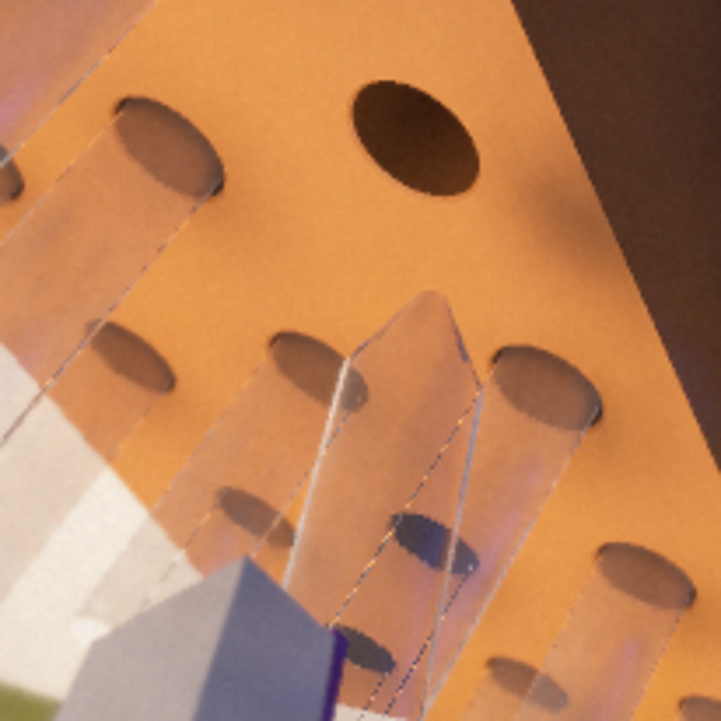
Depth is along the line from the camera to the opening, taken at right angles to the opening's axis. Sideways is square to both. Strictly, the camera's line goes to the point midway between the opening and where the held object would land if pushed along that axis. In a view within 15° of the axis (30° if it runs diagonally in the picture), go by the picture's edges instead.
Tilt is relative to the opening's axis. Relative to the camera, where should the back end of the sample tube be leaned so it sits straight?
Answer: Away from the camera
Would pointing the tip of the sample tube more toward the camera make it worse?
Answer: No
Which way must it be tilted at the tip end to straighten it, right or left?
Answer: right
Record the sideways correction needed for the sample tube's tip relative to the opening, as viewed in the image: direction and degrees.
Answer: Right, 13°
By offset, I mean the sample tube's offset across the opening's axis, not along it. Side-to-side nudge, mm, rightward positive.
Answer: -7.3 mm
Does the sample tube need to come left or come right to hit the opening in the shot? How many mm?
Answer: Left, 7.3 mm
